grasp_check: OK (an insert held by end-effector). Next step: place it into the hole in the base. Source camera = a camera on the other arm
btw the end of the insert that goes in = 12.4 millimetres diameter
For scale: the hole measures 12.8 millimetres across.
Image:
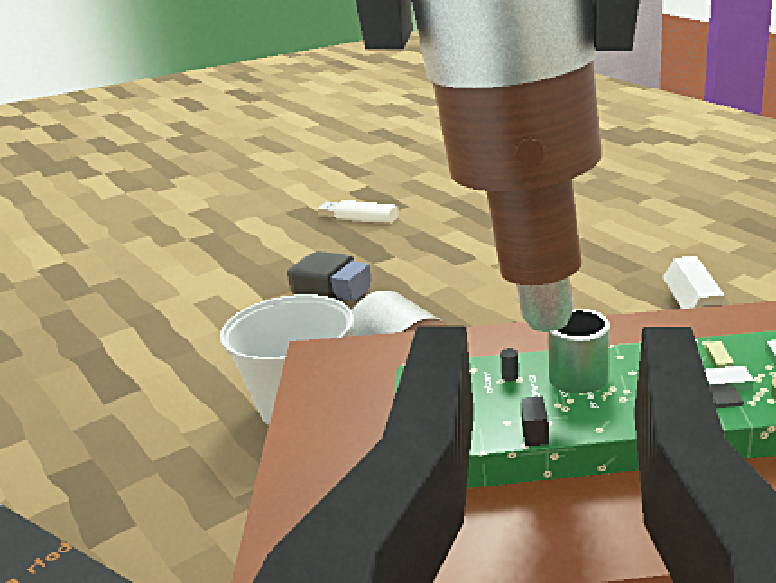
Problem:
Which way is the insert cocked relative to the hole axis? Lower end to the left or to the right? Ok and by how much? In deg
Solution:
6.0° right

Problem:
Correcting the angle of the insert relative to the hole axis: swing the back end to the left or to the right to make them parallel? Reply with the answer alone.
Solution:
Right

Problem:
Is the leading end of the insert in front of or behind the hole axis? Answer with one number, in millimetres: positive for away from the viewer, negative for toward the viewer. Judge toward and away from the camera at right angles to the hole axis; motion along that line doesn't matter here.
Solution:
-7
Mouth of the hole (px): (578, 323)
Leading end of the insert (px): (549, 321)
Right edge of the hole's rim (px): (604, 323)
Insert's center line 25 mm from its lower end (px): (534, 223)
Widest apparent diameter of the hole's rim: 52 px
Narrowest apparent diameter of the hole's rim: 26 px
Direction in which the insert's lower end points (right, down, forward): [0.12, 0.85, 0.51]
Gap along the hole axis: 5 mm
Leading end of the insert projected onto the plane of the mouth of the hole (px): (549, 339)
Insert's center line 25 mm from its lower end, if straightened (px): (546, 222)
